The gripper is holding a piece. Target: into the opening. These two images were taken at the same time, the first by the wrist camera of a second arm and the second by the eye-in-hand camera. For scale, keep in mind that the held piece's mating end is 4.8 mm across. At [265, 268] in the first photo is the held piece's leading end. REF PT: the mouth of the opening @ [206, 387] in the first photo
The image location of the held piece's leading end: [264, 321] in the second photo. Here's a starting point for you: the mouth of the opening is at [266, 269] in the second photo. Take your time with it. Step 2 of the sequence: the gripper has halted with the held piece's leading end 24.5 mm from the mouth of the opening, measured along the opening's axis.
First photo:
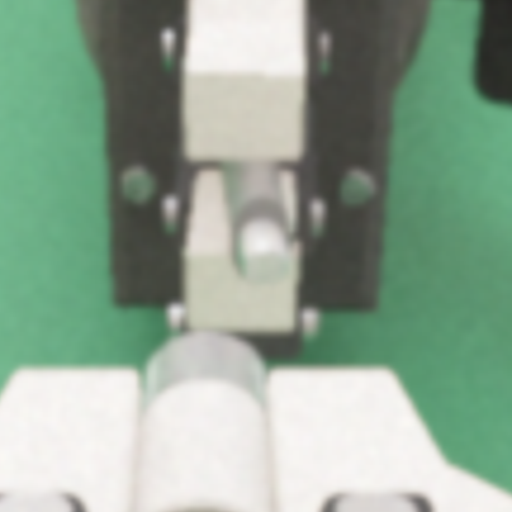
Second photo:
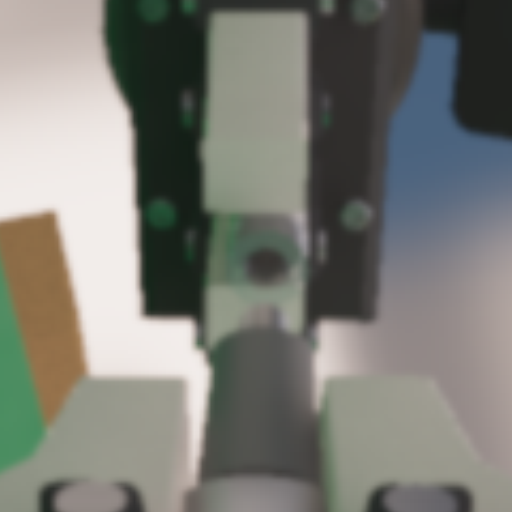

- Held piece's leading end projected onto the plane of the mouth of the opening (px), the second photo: [265, 225]
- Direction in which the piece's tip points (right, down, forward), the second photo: [0.03, -0.54, 0.84]
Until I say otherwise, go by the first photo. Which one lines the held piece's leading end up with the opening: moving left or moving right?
Left
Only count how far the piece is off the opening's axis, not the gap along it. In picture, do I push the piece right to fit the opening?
No
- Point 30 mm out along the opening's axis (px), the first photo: [209, 244]
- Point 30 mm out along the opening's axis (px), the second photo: [265, 398]
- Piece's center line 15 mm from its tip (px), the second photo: [261, 405]
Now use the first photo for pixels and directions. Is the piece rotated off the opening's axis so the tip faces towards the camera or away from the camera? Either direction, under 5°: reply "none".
none
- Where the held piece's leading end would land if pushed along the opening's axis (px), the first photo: [274, 389]
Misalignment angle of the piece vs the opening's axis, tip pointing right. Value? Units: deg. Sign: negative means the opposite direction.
+2.2
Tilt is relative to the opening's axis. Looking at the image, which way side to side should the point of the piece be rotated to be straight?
Left
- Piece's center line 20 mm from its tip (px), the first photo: [253, 197]
